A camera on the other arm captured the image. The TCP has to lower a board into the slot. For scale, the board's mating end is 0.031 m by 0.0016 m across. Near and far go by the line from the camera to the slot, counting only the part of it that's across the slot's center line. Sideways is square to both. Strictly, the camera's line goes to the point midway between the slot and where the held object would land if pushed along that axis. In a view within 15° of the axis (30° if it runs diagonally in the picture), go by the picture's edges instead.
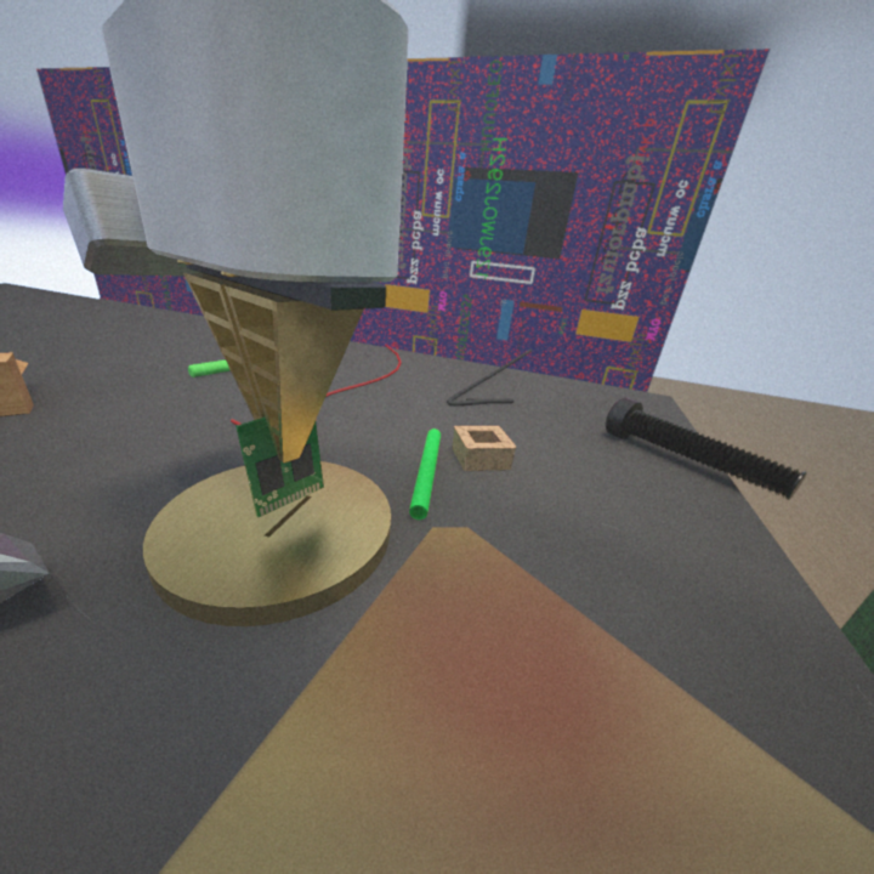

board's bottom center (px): [292, 501]
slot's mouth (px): [289, 514]
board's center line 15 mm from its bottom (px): [287, 471]
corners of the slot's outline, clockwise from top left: [263, 535], [307, 495], [312, 496], [269, 537]
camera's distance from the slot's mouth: 19.0 cm
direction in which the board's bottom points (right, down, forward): [-0.02, 0.89, 0.46]
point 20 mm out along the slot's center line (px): [286, 477]
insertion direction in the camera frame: [-0.09, 0.89, 0.45]
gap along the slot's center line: 10.4 mm
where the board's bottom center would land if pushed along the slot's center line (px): [293, 520]
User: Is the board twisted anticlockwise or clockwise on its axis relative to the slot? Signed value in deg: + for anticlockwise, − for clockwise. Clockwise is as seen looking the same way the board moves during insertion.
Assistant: -26
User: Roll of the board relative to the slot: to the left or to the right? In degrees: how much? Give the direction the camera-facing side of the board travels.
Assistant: left, 26°
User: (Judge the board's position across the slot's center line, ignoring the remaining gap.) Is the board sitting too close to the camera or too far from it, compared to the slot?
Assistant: Too close
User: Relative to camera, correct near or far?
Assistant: Far
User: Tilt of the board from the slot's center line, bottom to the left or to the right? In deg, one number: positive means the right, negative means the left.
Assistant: 4
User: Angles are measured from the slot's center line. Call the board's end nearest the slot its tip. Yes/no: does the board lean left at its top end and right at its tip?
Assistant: yes
